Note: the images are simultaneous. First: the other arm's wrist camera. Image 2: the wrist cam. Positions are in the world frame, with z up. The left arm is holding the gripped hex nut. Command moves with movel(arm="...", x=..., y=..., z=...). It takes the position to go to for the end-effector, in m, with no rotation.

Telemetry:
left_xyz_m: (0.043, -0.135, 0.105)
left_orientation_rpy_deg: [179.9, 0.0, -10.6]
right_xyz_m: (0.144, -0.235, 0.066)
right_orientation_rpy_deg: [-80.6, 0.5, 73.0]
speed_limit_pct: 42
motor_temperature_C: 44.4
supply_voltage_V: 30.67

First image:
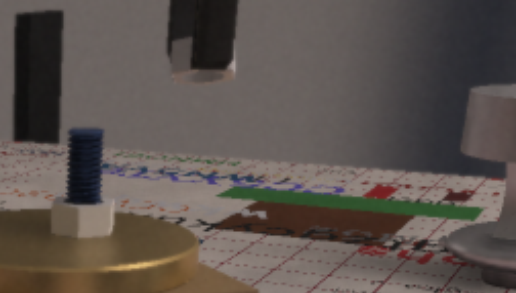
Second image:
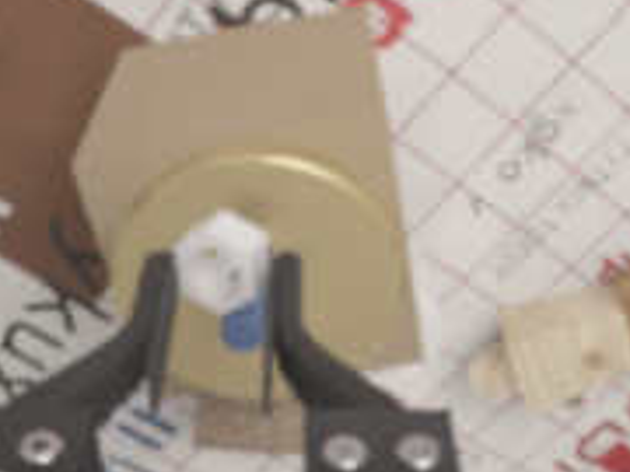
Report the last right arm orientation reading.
[-80.6, 0.5, 73.0]
